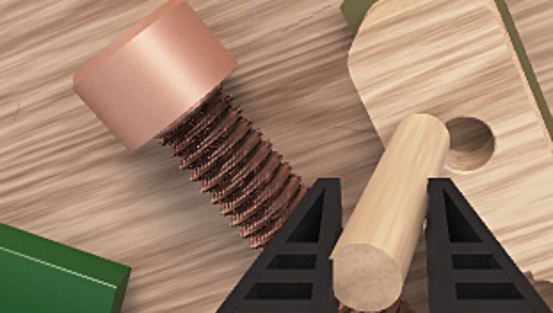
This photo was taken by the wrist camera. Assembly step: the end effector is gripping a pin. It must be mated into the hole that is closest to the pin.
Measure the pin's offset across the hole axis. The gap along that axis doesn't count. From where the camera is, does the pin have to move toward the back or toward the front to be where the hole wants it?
back
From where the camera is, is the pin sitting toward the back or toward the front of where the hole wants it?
front
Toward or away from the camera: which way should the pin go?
Away from the camera
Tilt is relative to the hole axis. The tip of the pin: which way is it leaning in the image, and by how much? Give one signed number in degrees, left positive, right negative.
-7°
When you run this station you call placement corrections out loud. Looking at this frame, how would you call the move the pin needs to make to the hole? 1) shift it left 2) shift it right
2
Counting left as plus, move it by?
-8.4 mm
